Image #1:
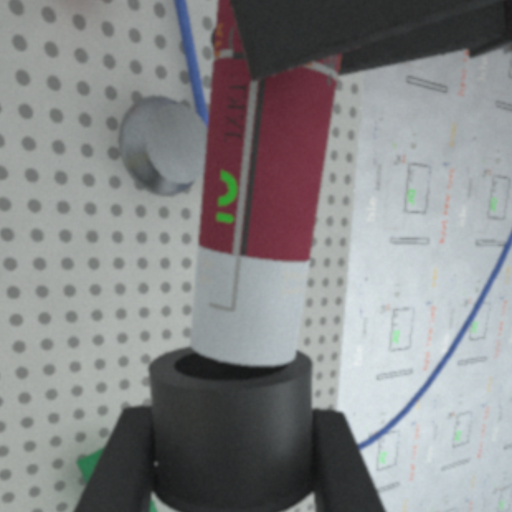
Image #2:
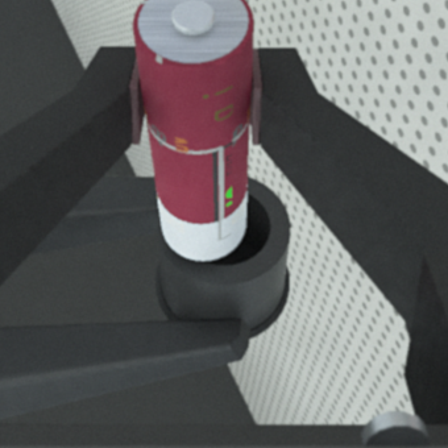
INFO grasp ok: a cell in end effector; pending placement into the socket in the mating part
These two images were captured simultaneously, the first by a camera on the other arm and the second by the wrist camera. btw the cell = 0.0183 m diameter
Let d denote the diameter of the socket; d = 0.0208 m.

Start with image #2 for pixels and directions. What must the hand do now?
Swing the cell's back end 8° further from the camera, pivoting on its tip. Shift the cell 4 mm to the right and 2 mm further from the camera. Then guide it straight in.
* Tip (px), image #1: [242, 350]
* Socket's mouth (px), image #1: [231, 362]
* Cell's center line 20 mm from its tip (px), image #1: [256, 230]
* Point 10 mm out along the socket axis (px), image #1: [229, 308]
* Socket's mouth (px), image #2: [224, 224]
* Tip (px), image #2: [203, 221]
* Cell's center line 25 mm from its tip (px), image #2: [200, 161]
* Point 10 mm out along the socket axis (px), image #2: [224, 197]
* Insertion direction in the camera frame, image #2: [-0.02, 0.73, 0.68]
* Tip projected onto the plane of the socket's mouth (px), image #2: [203, 230]
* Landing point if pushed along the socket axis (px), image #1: [243, 369]

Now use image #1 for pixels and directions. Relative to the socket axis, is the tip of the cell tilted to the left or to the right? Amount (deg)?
8° left
